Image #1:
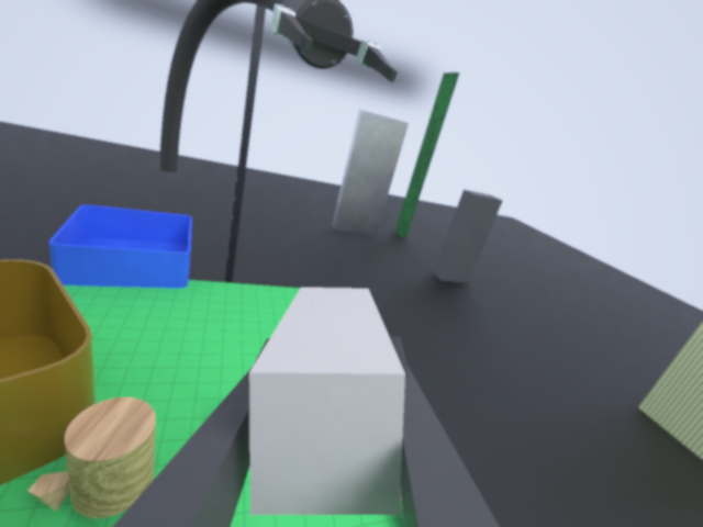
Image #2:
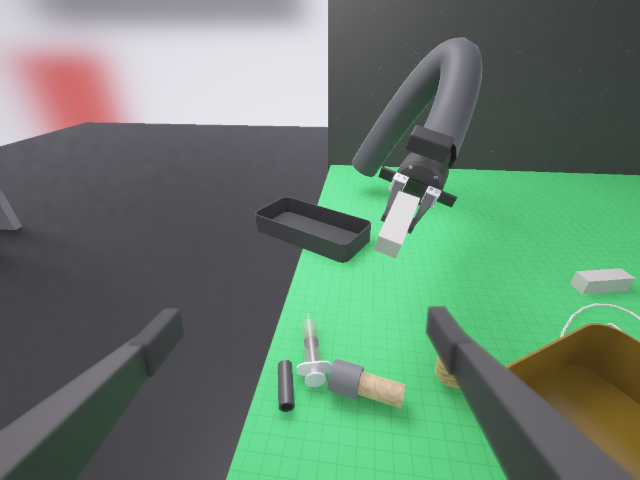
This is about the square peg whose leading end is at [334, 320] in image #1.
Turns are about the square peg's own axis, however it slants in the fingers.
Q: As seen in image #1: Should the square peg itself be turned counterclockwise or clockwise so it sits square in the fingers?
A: counterclockwise

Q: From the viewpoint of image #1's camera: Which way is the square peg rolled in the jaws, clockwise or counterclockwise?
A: clockwise
